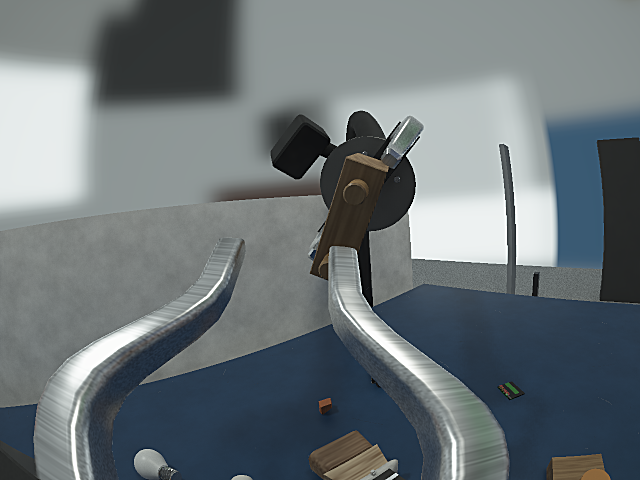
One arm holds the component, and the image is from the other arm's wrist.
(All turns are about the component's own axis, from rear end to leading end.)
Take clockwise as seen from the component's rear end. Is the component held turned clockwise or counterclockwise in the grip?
Clockwise

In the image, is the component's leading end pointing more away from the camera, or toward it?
Toward

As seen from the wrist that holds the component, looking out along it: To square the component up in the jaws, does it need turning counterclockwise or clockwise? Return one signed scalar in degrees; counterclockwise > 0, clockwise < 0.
18
